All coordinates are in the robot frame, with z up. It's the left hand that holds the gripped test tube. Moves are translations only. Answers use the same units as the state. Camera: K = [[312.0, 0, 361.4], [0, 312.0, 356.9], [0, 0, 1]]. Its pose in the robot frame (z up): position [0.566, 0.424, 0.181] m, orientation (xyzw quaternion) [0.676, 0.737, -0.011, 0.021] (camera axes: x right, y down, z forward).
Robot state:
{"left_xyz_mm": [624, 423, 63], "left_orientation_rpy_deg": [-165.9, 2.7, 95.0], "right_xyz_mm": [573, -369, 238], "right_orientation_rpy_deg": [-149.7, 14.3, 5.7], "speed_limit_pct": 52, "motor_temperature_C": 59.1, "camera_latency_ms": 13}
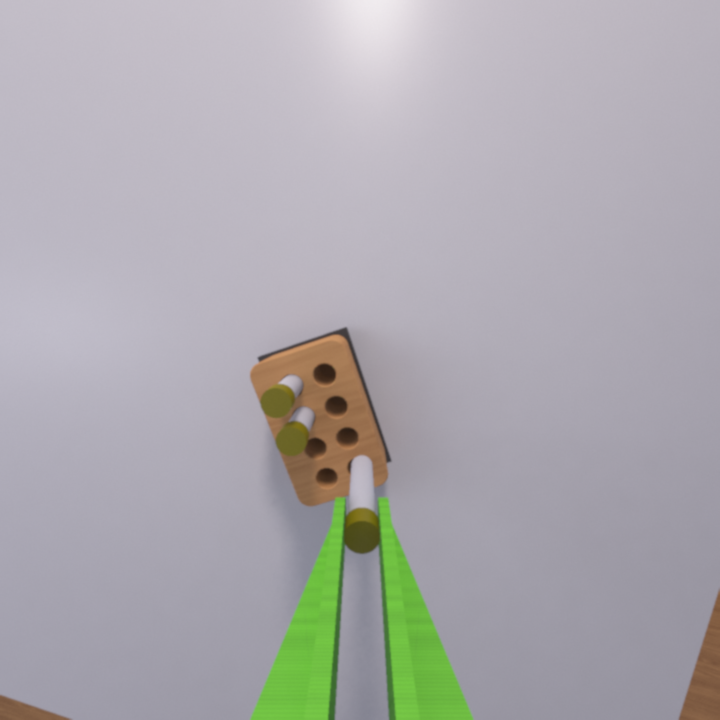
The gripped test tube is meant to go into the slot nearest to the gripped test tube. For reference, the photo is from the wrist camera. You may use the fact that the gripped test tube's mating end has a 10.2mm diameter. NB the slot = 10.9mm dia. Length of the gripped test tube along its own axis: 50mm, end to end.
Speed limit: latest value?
52%
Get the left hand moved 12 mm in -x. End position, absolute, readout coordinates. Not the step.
[612, 423, 63]
